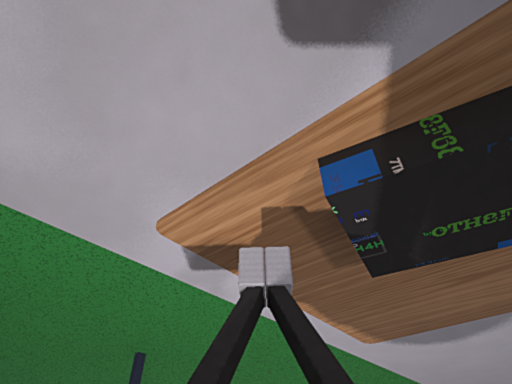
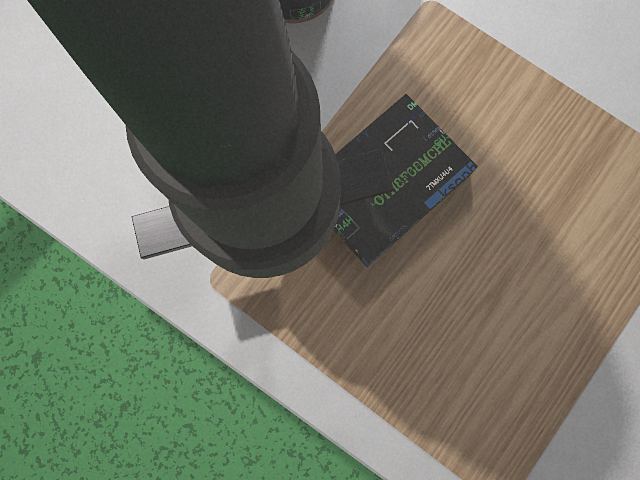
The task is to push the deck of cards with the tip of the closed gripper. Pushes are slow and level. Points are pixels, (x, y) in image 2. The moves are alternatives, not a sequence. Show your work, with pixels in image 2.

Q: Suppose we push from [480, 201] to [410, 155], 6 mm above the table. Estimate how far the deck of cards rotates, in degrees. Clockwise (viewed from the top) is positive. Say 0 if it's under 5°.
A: Center of mass: [386, 180]
Looking along the push, its line passes 25 mm right of the center of mass.
Pushing on the right turns it counterclockwise.
Answer: -37

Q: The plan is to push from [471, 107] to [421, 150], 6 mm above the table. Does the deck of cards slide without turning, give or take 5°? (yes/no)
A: Center of mass: [386, 180]
The line of the push goes through the center of mass.
That leaves almost no lever to turn it.
Answer: yes

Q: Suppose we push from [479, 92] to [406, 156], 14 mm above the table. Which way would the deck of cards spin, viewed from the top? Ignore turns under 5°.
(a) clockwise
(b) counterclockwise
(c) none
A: Center of mass: [386, 180]
Looking along the push, its line passes 3 mm right of the center of mass.
That leaves almost no lever to turn it.
Answer: c

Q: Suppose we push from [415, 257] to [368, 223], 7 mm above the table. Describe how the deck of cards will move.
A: Center of mass: [386, 180]
Looking along the push, its line passes 31 mm left of the center of mass.
Pushing on the left turns it clockwise.
Answer: It slides, and turns clockwise by about 25° (seen from above).

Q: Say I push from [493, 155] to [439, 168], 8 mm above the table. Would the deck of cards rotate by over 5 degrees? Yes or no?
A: Center of mass: [386, 180]
The line of the push goes through the center of mass.
That leaves almost no lever to turn it.
Answer: No
